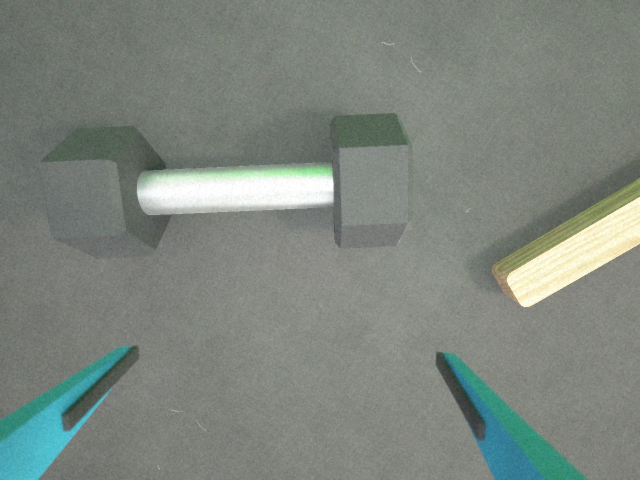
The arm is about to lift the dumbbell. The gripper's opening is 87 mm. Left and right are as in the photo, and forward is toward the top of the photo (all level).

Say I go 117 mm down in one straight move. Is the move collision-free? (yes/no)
yes
